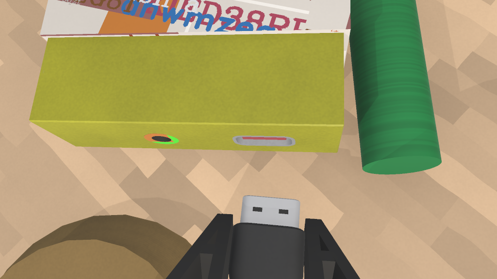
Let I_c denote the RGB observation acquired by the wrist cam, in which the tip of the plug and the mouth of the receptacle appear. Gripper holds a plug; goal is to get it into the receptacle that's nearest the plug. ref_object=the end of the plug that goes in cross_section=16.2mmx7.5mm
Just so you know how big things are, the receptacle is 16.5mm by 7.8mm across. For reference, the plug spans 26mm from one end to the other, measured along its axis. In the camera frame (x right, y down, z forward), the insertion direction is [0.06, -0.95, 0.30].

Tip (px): [271, 200]
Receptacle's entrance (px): [263, 141]
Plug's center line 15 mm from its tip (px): [267, 254]
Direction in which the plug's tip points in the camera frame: [0.10, -0.92, 0.39]
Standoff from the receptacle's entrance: 17.4 mm
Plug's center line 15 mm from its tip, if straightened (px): [268, 254]
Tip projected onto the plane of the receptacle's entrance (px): [274, 142]
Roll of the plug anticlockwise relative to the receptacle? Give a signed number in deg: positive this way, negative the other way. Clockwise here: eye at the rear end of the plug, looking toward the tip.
-5
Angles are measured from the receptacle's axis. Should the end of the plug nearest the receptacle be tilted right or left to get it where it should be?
left
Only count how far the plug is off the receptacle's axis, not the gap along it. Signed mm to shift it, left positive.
3.0 mm
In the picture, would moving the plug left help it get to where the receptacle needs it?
Yes
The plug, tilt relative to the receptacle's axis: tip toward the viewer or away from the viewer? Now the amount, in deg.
6° away
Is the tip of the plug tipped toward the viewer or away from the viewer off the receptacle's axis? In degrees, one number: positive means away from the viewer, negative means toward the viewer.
+6
